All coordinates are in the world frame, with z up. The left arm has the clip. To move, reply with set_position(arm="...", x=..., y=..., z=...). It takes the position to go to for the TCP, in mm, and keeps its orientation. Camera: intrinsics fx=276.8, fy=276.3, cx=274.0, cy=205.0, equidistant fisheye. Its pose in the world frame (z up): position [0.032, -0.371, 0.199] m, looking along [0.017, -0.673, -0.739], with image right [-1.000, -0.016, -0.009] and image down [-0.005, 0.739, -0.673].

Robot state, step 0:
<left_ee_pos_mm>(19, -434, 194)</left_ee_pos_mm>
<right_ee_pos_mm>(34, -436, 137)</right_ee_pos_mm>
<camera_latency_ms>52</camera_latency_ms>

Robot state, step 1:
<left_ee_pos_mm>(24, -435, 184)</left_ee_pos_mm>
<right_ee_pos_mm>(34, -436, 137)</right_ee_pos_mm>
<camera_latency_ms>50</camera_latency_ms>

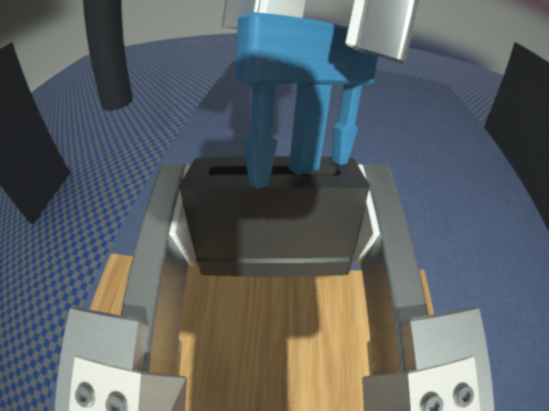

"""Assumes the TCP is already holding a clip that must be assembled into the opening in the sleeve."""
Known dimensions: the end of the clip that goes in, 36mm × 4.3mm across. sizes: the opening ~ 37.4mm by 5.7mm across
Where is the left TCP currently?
(24, -435, 184)
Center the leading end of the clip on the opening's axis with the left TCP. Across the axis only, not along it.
set_position(arm="left", x=32, y=-437, z=184)
